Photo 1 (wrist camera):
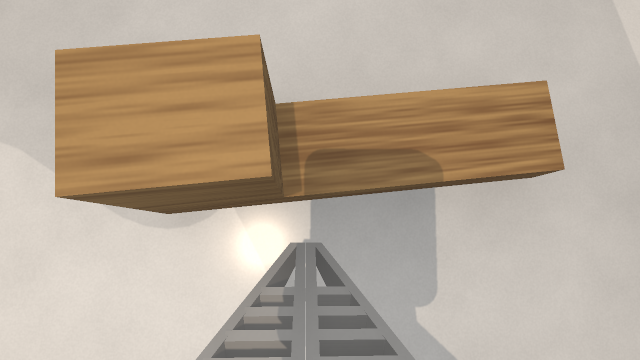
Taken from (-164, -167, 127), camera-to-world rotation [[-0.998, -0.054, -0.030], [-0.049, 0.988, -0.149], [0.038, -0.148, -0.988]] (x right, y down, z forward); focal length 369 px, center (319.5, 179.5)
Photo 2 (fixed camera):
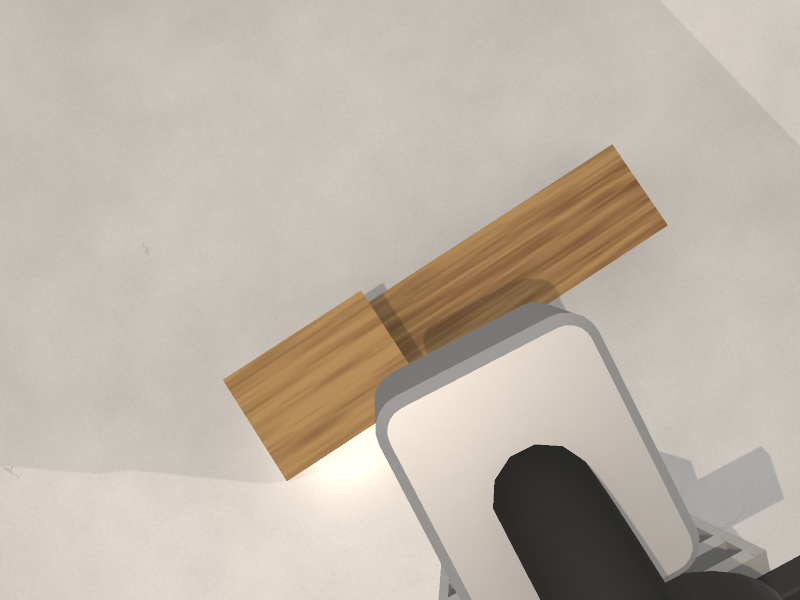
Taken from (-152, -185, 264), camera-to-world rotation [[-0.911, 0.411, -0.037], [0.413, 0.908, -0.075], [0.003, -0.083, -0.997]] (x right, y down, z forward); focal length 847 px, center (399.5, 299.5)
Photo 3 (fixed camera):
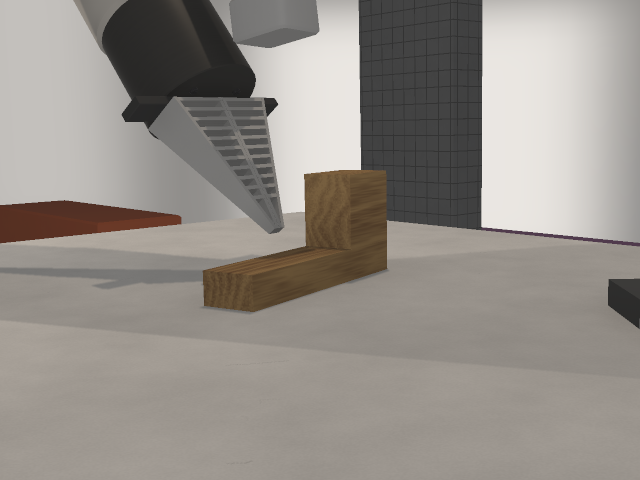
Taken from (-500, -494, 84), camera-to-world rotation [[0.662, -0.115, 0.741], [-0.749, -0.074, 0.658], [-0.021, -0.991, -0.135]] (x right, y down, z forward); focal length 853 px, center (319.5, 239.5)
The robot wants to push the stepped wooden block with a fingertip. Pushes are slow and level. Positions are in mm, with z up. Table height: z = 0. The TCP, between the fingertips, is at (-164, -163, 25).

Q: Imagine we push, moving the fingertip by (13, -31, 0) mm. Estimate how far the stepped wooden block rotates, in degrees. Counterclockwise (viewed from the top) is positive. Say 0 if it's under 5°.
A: -14

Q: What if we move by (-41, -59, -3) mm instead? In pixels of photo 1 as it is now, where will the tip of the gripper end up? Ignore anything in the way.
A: (450, 60)
